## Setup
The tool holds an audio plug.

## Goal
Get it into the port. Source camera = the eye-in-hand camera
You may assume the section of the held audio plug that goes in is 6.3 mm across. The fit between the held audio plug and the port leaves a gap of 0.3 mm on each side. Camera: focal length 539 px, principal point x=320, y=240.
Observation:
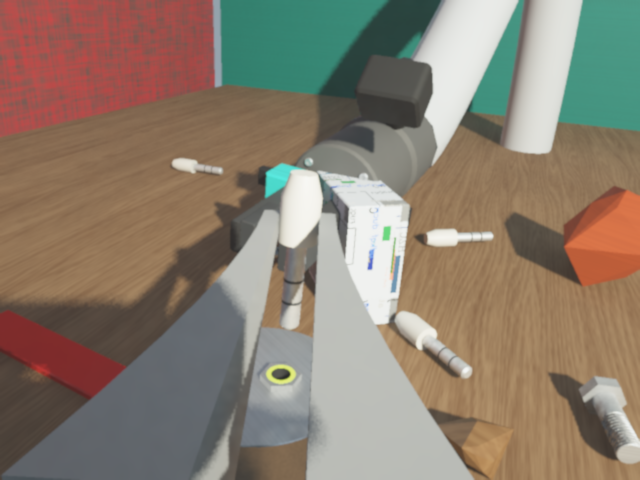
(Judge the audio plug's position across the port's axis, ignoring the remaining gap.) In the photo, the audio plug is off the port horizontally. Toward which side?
The right side

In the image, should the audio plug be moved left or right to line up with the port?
Left

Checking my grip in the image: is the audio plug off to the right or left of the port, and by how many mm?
Right, 2.1 mm

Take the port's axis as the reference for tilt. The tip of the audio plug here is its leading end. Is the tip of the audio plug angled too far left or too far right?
Too far left

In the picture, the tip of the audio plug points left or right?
left

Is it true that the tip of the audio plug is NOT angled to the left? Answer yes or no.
no

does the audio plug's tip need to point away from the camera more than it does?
yes

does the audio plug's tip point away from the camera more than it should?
no

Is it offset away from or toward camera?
Toward

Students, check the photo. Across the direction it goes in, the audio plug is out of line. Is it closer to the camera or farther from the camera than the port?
Closer

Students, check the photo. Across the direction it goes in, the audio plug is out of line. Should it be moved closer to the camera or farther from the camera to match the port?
Farther
